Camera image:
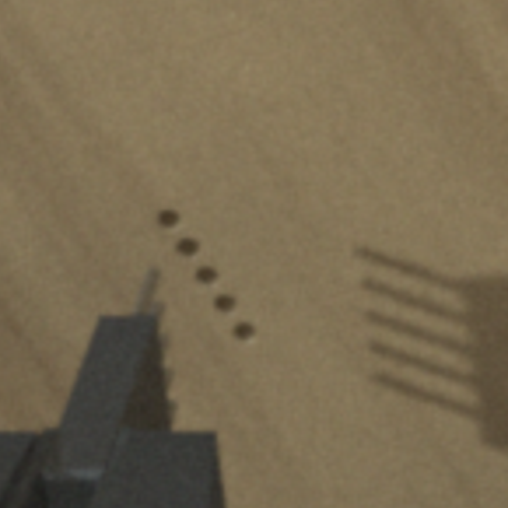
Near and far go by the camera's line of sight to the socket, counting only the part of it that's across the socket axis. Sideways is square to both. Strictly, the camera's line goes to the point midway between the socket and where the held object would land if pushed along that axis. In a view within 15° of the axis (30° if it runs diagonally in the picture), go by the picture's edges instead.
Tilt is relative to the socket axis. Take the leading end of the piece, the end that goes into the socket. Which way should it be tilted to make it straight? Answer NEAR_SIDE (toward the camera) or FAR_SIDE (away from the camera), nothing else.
NEAR_SIDE
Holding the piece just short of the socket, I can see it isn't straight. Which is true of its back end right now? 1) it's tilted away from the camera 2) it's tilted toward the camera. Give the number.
2
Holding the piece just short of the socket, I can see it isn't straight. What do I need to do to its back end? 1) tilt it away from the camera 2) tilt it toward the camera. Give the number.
1
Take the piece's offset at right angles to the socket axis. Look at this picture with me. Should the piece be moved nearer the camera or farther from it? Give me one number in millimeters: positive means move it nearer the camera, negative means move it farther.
-2.0 mm
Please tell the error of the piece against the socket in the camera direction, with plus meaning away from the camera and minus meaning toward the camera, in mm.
-2.0 mm
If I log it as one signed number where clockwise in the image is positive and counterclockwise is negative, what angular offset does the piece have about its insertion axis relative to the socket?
25°
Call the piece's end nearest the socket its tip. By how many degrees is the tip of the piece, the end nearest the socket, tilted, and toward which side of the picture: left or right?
4° to the left
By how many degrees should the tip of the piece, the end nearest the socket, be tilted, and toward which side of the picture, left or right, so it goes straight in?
4° to the right
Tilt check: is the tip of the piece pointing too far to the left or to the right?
left
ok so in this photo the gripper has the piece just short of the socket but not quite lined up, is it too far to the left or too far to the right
too far to the left
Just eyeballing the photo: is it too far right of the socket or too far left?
It's too far left.
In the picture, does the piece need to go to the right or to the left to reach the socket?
It needs to go to the right.
